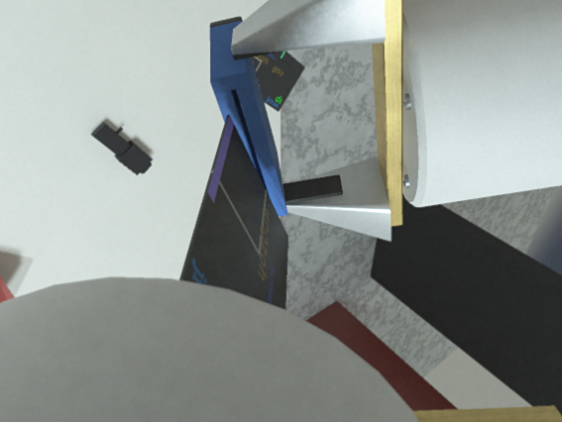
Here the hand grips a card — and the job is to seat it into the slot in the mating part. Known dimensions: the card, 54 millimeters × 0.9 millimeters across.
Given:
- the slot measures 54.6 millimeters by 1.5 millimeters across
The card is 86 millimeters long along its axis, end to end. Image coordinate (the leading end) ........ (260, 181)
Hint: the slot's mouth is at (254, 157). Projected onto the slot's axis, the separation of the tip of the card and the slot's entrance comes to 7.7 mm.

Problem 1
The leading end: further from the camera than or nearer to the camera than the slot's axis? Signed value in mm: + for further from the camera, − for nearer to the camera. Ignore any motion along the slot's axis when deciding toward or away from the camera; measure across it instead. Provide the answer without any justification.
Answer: 4.8
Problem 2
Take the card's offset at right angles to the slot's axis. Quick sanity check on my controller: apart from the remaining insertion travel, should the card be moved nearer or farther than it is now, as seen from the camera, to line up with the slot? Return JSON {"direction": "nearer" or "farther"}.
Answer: {"direction": "nearer"}
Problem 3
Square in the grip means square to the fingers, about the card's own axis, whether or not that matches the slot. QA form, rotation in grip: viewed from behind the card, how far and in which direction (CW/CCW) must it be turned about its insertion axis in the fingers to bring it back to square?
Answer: 14° CW
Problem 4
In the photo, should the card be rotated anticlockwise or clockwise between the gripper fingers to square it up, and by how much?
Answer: It should be rotated 14° clockwise between the fingers.
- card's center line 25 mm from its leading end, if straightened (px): (267, 236)
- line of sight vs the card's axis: 35°
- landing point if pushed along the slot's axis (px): (259, 167)
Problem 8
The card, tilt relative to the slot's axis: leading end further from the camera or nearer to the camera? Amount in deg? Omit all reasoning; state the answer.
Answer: 8° further
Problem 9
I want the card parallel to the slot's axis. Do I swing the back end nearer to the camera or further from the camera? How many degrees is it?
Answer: 8° further
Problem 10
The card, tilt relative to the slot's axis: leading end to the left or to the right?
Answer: right
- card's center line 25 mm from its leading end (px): (254, 229)
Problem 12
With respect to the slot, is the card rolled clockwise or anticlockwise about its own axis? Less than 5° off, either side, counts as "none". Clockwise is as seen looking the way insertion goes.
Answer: anticlockwise
